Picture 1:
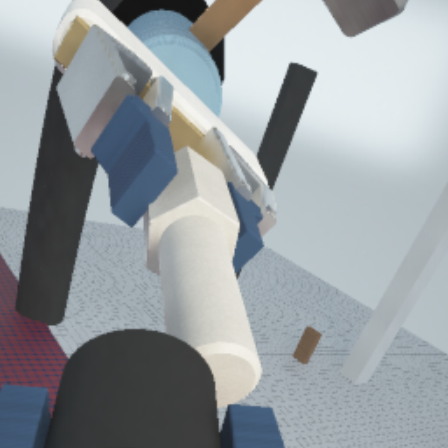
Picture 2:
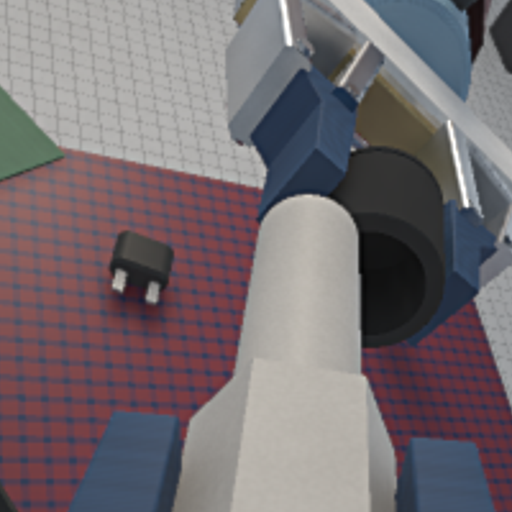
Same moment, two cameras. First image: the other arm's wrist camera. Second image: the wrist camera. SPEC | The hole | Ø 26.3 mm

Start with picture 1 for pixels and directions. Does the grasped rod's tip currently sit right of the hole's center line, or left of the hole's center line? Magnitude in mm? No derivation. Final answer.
right, 17.5 mm

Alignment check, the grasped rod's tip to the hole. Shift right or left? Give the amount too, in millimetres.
left, 17.5 mm

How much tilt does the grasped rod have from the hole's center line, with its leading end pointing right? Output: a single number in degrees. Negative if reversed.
4

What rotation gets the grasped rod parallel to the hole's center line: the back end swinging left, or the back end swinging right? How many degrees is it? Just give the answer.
right, 4 deg
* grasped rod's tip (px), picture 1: (216, 382)
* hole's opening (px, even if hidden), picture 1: (137, 391)
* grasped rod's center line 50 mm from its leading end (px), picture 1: (194, 262)
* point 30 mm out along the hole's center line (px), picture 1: (143, 314)
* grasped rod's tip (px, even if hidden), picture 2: (308, 239)
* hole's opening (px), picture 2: (366, 286)
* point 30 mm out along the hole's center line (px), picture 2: (355, 370)
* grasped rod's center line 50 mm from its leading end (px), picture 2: (296, 397)
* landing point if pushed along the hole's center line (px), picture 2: (310, 231)
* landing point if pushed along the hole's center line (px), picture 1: (217, 392)
